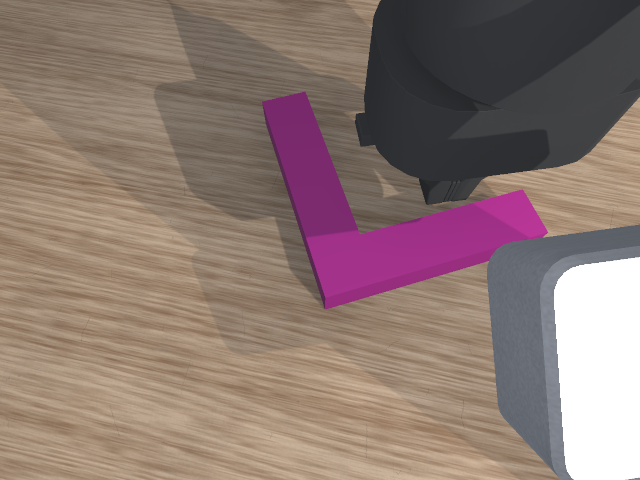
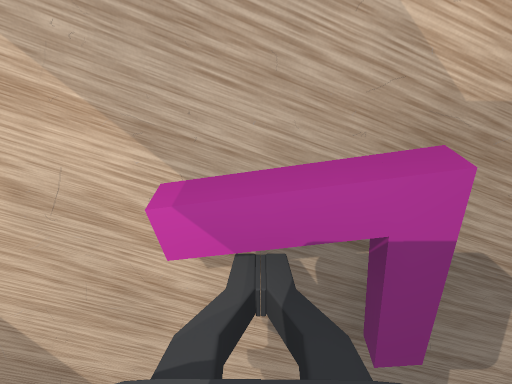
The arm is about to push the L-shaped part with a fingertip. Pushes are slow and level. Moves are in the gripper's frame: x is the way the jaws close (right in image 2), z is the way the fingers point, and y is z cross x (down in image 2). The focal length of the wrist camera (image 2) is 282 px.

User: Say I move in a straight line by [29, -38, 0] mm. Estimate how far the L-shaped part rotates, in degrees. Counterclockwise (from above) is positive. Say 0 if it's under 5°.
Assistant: -27
